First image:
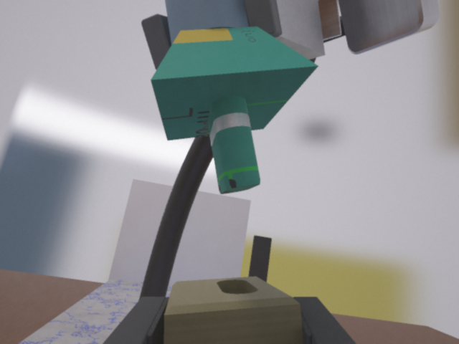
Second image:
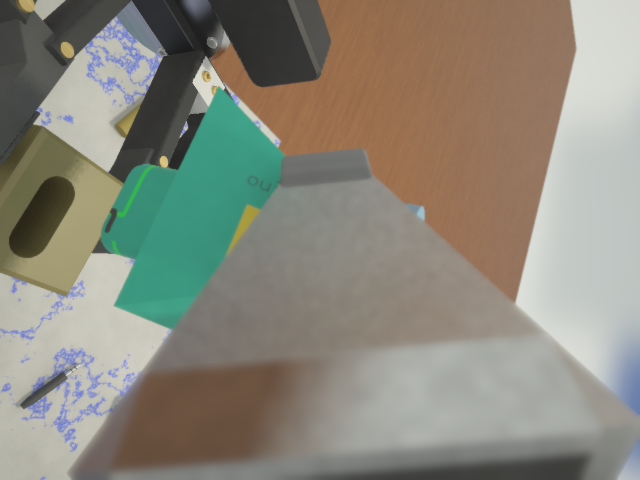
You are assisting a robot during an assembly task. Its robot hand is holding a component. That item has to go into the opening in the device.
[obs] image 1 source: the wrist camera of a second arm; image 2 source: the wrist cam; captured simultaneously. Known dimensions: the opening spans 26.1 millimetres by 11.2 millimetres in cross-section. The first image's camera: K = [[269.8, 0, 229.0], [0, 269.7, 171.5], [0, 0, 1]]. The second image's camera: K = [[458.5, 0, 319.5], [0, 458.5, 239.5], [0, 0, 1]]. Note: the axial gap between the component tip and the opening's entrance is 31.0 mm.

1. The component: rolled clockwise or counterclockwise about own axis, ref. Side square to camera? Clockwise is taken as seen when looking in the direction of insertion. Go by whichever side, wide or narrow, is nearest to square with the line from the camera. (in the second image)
Clockwise
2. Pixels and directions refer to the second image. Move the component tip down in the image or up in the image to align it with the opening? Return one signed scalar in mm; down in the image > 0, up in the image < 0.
+9.5
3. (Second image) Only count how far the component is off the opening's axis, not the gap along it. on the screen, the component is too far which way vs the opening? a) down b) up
b
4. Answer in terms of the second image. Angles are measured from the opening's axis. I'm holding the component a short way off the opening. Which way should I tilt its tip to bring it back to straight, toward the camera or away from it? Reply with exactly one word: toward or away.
away
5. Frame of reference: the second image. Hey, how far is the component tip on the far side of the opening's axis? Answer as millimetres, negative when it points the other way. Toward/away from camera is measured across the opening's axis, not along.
+1.3
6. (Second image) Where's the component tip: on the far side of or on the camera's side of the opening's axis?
Far side
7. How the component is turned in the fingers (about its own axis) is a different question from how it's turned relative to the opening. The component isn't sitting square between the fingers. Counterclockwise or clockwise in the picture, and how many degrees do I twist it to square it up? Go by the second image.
Clockwise, 32°
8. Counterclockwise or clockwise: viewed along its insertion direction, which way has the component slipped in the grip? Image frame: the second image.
It has slipped counterclockwise in the grip.
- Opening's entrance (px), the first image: (235, 285)
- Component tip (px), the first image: (238, 189)
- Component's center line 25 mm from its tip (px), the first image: (225, 117)
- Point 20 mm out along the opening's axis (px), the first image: (233, 225)
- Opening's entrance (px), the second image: (43, 216)
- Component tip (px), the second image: (128, 207)
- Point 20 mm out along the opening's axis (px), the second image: (86, 231)
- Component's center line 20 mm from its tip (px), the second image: (191, 222)
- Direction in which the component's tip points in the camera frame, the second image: [-0.93, -0.21, 0.31]
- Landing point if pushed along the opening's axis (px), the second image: (59, 187)
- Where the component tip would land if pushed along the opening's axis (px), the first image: (243, 291)
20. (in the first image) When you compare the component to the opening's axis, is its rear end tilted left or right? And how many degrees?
7° left
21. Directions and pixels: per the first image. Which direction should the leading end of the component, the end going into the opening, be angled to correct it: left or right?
left
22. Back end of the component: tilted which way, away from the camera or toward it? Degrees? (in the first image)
Toward the camera, 6°
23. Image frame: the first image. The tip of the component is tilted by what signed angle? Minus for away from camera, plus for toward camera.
-6°
